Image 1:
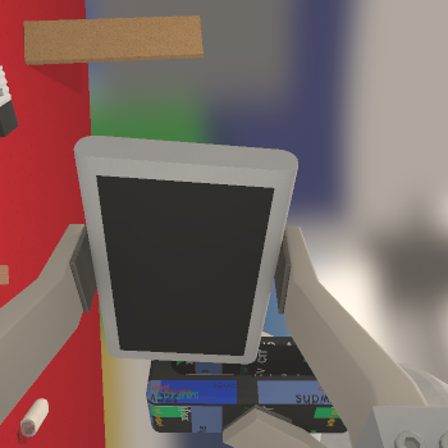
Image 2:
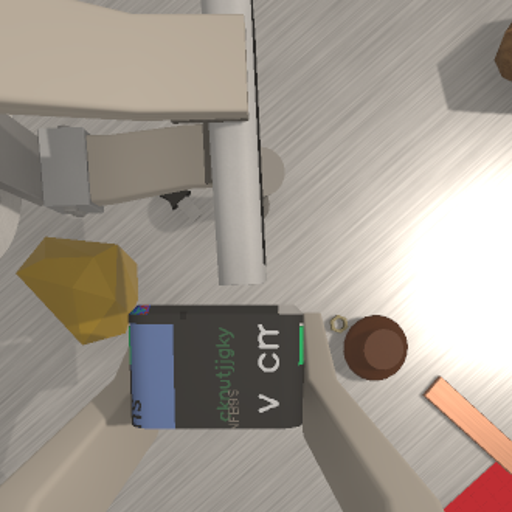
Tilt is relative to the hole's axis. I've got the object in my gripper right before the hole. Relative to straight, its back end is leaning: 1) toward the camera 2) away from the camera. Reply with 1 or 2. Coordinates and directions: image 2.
1
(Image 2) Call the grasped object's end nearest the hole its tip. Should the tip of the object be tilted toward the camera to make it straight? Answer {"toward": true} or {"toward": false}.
{"toward": true}
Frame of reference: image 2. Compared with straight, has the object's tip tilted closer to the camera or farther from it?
Farther from the camera.
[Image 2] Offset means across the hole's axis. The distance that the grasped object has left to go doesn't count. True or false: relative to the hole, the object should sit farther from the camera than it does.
False
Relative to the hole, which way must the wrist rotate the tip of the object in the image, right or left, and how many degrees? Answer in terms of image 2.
Left, 3 degrees
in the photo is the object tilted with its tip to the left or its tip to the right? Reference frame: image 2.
right
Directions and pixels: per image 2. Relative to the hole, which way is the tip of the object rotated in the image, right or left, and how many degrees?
Right, 3 degrees
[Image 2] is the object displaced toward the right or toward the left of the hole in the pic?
toward the right
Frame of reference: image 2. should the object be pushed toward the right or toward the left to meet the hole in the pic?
toward the left
